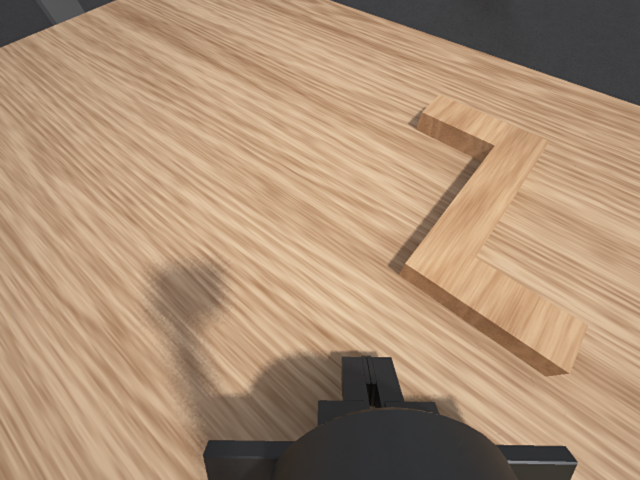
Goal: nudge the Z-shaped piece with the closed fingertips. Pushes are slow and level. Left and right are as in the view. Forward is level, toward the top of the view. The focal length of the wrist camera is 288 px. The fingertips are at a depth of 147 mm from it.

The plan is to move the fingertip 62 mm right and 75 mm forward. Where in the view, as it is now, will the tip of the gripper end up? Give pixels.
[453, 237]

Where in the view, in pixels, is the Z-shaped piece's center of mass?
[480, 202]

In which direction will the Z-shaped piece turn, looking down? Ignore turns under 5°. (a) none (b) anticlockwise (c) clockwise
a

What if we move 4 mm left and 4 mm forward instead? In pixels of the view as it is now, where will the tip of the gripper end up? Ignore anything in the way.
[357, 358]
